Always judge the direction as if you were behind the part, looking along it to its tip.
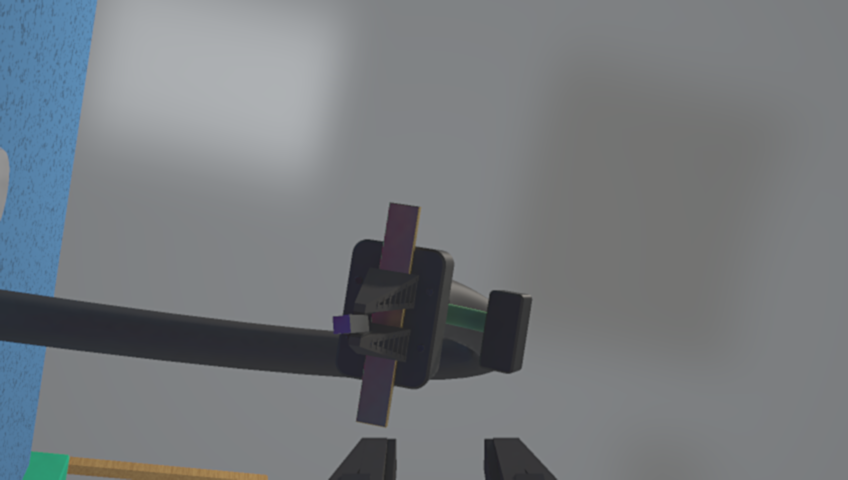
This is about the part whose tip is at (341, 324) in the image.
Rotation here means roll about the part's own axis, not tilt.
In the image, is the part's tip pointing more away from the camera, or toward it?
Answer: Toward
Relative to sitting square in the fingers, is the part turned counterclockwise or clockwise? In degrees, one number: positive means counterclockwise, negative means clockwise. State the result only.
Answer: -15
